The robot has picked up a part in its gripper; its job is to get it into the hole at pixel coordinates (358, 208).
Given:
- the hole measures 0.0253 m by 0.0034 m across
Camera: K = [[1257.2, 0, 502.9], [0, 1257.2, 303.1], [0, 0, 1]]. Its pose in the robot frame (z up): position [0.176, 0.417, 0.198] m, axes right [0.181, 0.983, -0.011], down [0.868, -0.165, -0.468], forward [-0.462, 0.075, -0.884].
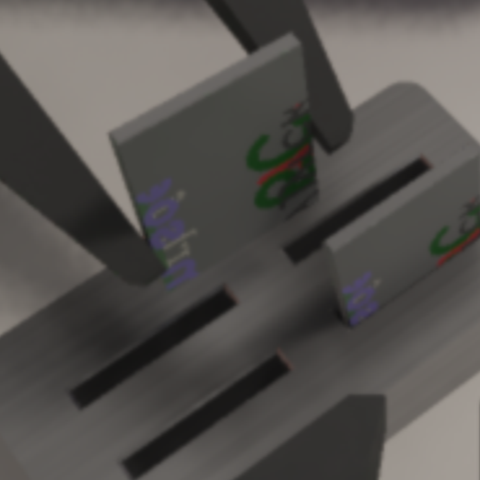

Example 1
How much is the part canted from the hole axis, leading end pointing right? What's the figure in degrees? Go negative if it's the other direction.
-4.5

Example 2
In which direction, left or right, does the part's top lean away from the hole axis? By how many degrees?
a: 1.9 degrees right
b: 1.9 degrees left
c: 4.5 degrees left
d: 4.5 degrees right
d

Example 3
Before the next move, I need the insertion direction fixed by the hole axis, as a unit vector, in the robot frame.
[0.00, 0.00, -1.00]

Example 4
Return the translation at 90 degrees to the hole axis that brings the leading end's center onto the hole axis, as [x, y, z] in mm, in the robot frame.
[-10.7, 15.6, 0.0]

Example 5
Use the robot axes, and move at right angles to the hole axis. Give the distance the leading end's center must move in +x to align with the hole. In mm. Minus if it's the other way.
-10.7

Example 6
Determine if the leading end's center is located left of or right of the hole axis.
Left

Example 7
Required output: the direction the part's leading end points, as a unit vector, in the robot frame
[0.02, -0.08, -1.00]

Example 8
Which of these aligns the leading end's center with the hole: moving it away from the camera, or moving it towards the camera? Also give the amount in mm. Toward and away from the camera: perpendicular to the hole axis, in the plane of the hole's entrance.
8.5 mm away

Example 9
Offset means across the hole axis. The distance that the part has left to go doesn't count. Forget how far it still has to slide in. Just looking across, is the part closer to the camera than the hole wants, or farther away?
closer
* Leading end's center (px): (241, 241)
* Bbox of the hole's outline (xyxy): [281, 155, 433, 263]
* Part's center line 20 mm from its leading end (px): (221, 150)
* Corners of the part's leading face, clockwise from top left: (159, 283), (310, 191), (319, 201), (167, 294)
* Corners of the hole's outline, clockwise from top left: (281, 247), (419, 155), (433, 169), (294, 263)
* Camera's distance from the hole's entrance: 18.7 cm
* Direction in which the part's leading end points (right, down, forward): [-0.06, 0.50, 0.87]
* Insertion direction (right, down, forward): [0.01, 0.47, 0.88]
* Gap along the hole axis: 13.0 mm
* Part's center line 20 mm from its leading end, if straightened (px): (208, 155)
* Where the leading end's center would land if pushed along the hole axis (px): (259, 287)
